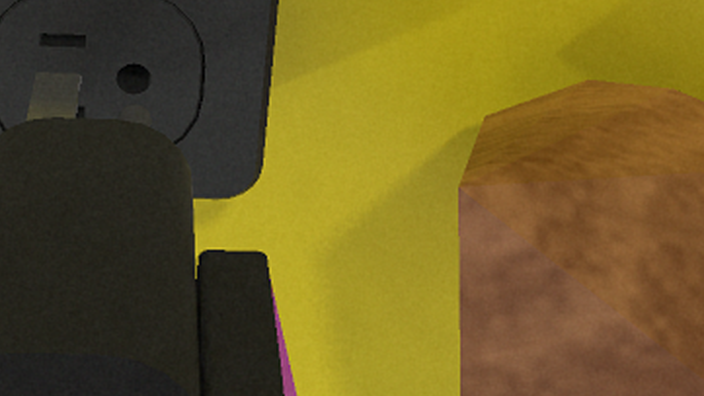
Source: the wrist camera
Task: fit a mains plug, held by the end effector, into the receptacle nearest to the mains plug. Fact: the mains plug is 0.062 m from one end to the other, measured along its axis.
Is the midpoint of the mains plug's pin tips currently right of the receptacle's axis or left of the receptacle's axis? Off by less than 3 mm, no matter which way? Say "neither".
neither
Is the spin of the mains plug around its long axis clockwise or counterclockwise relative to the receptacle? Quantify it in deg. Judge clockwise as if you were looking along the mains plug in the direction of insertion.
0 deg
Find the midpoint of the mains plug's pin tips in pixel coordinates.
(93, 115)
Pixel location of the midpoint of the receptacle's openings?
(95, 77)
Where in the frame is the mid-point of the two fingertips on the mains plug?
(74, 299)
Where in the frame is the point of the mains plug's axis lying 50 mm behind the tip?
(65, 377)
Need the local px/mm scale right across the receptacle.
6.5
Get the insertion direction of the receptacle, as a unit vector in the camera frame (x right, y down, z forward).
[-0.02, -0.41, 0.91]
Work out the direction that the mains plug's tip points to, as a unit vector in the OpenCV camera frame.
[-0.02, -0.41, 0.91]
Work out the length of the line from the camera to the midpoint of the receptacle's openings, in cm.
17.2 cm
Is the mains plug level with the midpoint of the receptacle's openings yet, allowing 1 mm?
No
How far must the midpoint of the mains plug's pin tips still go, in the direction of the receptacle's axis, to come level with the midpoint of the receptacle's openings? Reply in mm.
10 mm
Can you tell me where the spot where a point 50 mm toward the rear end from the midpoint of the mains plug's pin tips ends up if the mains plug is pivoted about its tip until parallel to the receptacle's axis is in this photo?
(65, 377)
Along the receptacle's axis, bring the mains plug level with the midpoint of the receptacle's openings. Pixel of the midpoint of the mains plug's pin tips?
(97, 78)
